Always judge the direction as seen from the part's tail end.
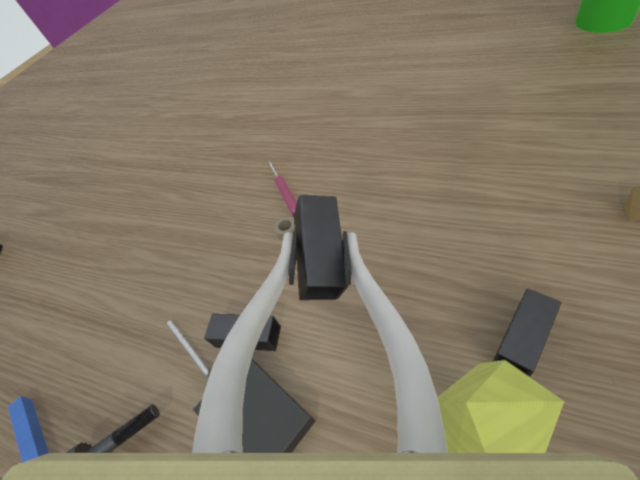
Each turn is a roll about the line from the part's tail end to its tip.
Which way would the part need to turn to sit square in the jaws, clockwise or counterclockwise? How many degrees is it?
Counterclockwise, 13°
